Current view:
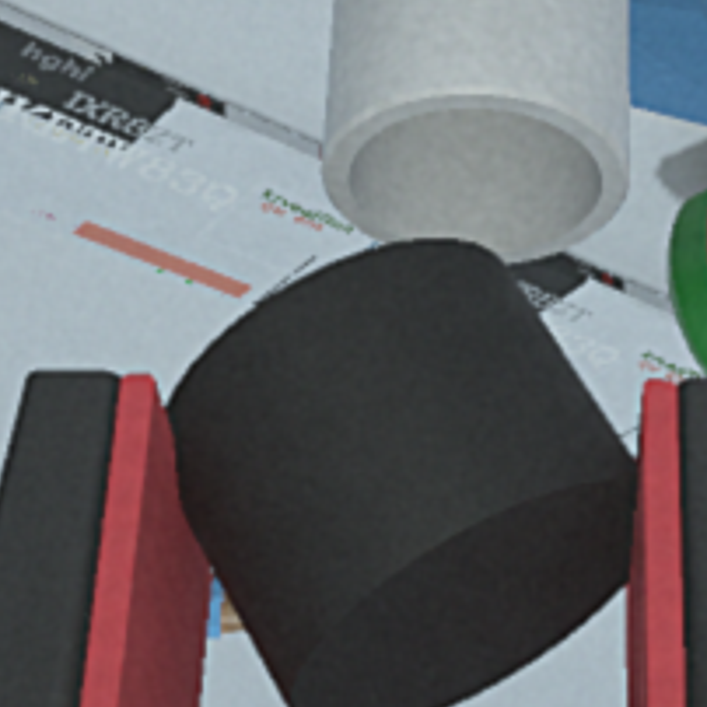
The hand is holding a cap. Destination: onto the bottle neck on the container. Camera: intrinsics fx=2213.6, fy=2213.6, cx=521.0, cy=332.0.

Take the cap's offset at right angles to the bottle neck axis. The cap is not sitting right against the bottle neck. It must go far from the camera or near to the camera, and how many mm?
Near to the camera, by 4.8 mm.
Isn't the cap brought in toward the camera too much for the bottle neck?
No
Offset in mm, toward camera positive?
-4.8 mm
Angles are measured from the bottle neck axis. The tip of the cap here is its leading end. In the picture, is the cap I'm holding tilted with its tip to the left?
Yes
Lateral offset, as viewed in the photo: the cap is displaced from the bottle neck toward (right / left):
Left
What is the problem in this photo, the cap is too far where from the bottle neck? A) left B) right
A
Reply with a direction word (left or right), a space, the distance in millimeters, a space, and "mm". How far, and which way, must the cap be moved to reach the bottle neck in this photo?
right 6.6 mm
